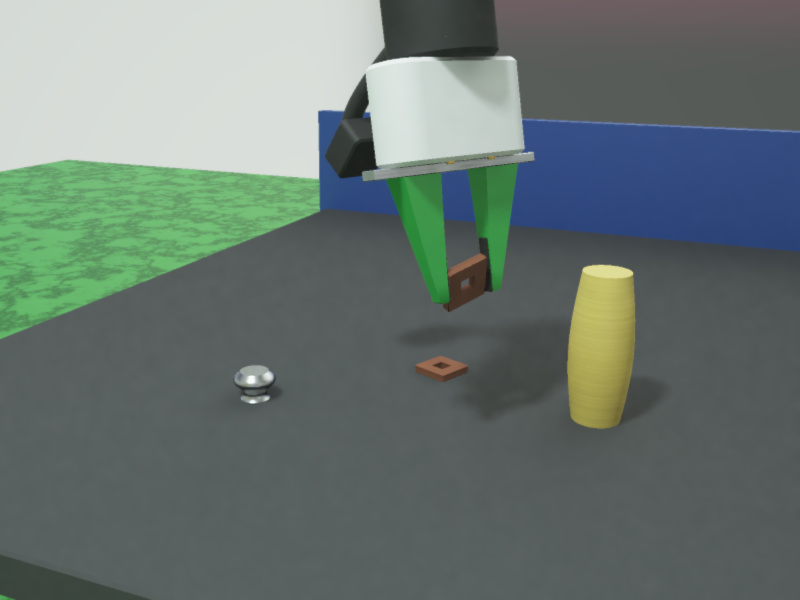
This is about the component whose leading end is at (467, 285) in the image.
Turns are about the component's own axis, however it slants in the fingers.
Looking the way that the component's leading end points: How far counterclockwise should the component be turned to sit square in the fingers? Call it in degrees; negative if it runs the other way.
16
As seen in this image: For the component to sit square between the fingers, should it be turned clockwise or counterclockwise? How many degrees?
clockwise, 16 degrees
